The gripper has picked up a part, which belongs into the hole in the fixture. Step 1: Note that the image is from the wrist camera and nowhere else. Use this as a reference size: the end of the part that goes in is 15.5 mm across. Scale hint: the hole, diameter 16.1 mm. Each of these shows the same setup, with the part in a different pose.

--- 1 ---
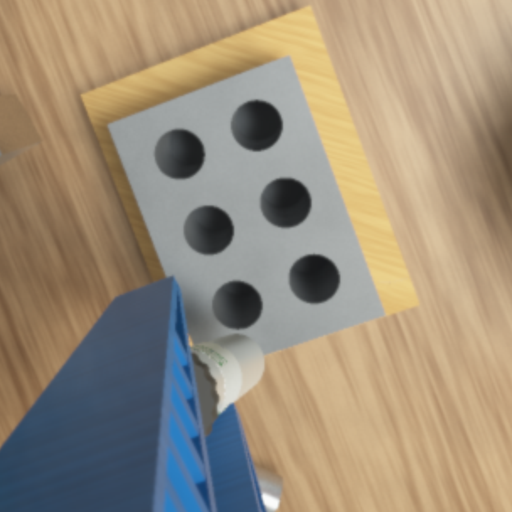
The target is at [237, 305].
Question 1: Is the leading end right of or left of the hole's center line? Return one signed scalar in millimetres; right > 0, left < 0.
1.9
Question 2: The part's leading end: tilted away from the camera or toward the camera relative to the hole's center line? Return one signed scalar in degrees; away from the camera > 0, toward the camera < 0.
15

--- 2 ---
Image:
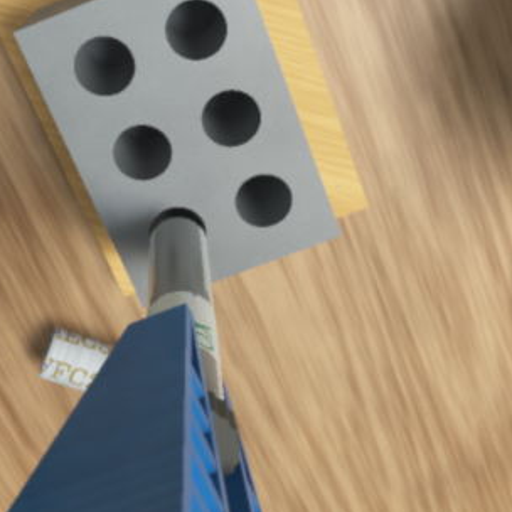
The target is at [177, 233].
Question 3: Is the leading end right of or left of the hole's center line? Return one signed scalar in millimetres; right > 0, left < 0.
-0.1
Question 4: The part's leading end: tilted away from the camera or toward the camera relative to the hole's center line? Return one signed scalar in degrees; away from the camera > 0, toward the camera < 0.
0

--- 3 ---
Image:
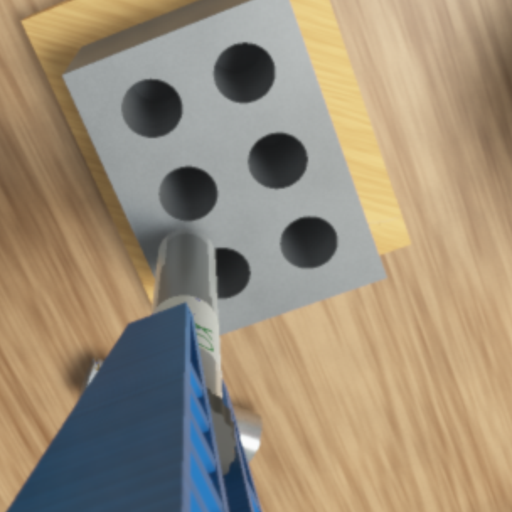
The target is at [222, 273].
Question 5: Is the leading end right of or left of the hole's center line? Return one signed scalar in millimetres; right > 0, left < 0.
-9.6
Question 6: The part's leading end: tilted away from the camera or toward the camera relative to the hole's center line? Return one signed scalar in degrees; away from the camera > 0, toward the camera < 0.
3

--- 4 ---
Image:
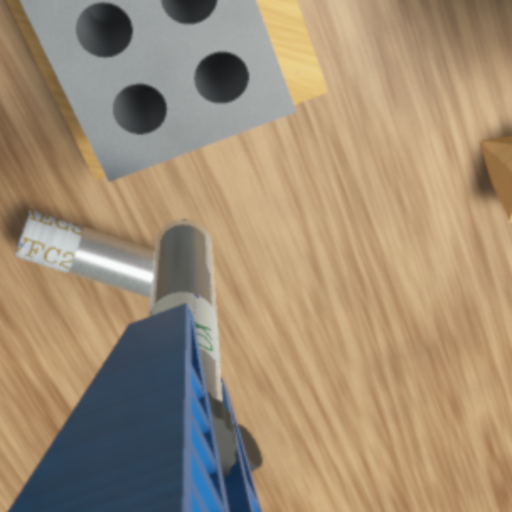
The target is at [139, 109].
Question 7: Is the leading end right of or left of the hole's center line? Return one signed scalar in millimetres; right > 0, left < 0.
11.9
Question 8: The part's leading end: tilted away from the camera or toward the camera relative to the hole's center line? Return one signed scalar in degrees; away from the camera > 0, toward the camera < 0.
5

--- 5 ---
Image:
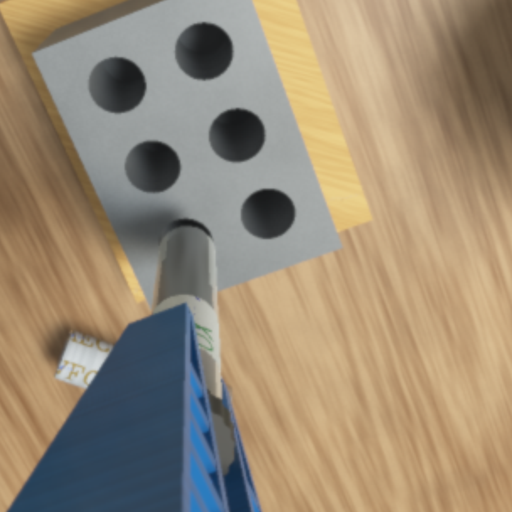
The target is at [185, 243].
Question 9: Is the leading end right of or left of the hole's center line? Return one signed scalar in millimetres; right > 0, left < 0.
0.3
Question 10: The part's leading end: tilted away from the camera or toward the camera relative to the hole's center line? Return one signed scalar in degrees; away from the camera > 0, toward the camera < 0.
2

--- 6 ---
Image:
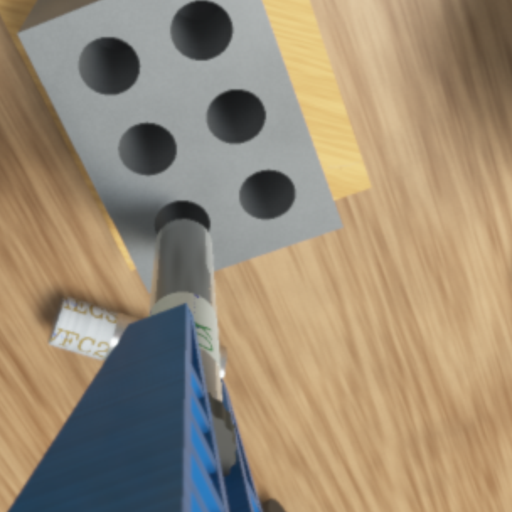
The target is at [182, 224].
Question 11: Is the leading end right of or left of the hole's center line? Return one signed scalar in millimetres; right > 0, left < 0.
0.2
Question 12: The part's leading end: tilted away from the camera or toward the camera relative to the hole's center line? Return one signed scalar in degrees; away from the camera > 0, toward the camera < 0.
7

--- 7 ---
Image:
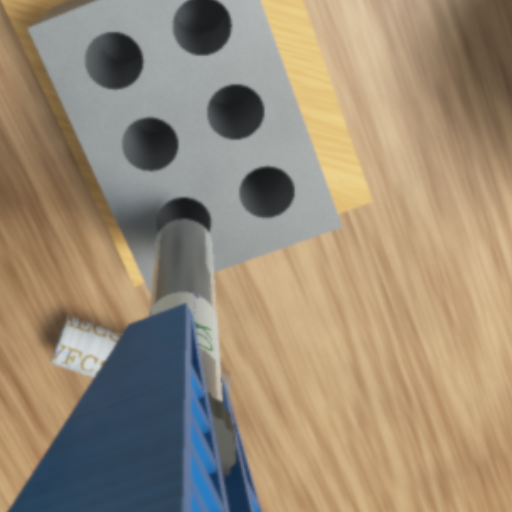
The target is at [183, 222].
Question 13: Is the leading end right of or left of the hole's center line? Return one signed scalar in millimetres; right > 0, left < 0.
0.0
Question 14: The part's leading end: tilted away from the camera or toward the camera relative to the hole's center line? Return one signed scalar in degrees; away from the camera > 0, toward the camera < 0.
0

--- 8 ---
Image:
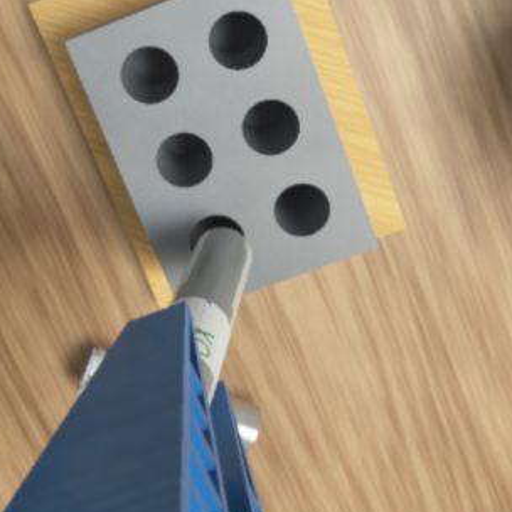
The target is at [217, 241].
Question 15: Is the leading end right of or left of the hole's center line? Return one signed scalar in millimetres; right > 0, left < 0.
1.7
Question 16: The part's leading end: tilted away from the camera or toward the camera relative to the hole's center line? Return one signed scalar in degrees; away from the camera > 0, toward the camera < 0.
-3
